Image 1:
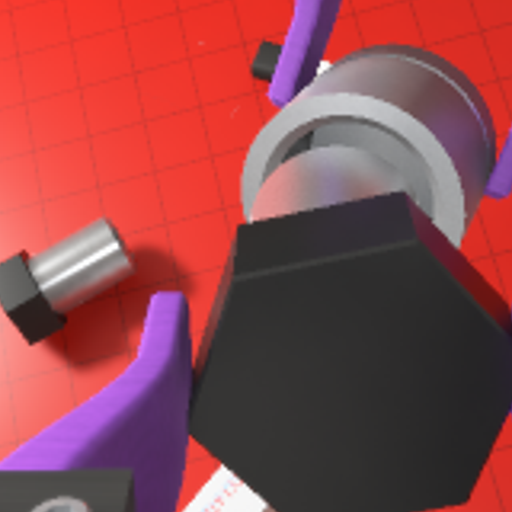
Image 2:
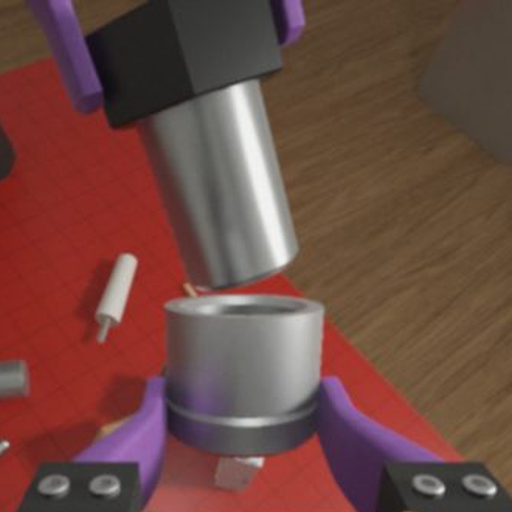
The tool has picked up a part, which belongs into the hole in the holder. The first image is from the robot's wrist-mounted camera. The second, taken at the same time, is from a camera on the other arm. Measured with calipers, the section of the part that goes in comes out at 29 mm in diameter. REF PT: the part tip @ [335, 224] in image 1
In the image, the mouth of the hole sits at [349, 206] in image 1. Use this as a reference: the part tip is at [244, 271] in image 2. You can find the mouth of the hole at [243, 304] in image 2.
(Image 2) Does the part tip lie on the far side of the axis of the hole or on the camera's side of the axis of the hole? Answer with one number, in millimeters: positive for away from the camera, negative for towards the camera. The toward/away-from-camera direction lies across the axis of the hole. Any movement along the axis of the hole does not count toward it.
0.0

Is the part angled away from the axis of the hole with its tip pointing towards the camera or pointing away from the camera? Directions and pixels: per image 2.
away

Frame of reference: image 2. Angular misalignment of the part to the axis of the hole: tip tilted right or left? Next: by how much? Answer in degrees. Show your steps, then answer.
Tip at [244, 271]
50 mm back along its center line: [181, 55]
If it were straight, that would be at [248, 51]
The difference has a component of 64.7 px left
At about 4.47 px/mm, that's 64.7 / 4.47 = 14.5 mm
Its back end leans asin(14.5 / 50) = 17° that way, so its tip points right
Final answer: right, 17°
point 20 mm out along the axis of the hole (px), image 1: [314, 253]
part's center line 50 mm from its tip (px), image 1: [352, 368]
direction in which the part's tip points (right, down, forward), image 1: [-0.02, -0.42, 0.91]
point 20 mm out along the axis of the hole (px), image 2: [244, 224]
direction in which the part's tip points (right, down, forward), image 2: [0.30, 0.87, 0.40]
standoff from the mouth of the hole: 8.4 mm
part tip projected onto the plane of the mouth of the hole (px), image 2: [243, 304]
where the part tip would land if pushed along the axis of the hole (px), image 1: [348, 206]
